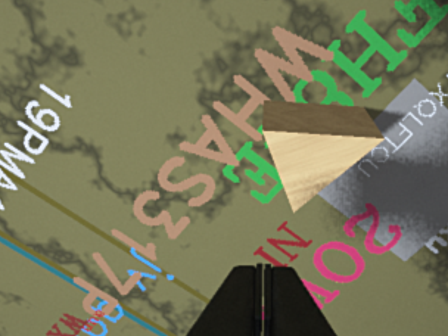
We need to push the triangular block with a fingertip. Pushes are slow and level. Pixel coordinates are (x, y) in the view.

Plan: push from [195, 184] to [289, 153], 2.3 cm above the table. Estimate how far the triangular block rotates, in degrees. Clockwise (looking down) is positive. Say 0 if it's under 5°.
0

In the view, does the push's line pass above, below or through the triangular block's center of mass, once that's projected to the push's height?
Through it
